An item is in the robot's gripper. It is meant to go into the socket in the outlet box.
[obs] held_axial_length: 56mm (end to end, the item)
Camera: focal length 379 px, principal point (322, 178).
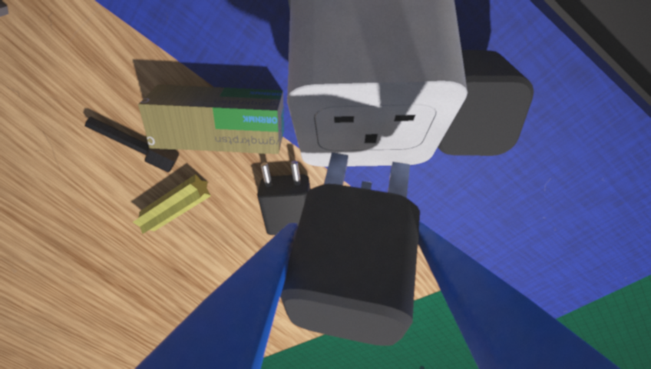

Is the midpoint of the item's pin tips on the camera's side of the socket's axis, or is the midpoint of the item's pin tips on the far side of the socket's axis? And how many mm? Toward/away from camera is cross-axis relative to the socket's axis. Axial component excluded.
3.7 mm to the far side

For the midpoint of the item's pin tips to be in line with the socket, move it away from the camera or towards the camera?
towards

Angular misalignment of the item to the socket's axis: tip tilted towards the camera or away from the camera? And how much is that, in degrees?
17 degrees away

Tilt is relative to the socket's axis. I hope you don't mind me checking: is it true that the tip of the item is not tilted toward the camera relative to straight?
Yes

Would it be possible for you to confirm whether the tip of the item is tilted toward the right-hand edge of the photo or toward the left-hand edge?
It is tilted toward the right-hand edge.
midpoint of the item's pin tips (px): (367, 175)
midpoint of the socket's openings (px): (372, 130)
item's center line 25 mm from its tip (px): (358, 233)
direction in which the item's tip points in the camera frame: [0.20, -0.81, 0.55]
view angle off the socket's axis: 64 degrees
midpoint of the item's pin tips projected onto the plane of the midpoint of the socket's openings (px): (366, 135)
